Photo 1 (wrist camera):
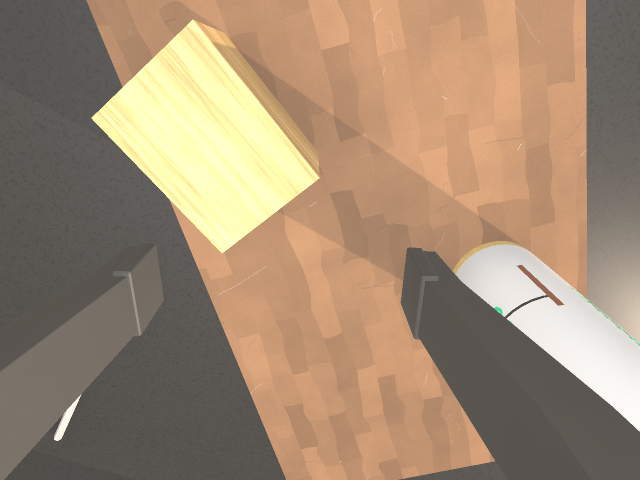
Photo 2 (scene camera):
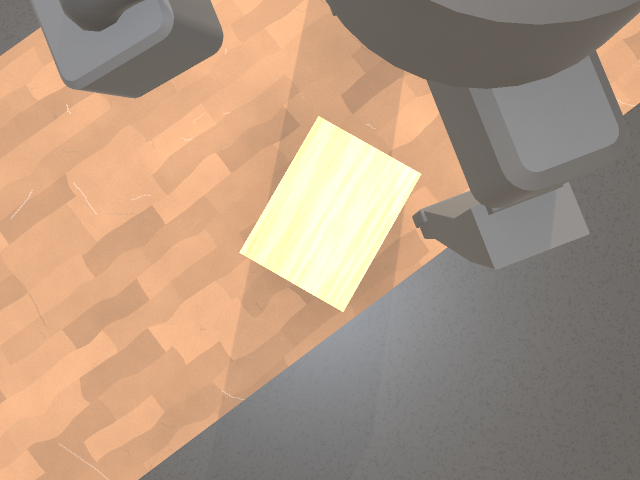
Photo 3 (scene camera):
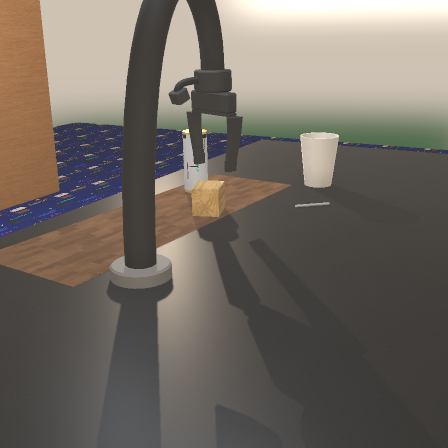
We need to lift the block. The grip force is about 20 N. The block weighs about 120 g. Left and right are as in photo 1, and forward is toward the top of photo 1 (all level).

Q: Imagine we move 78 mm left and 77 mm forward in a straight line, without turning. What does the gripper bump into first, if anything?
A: Nothing
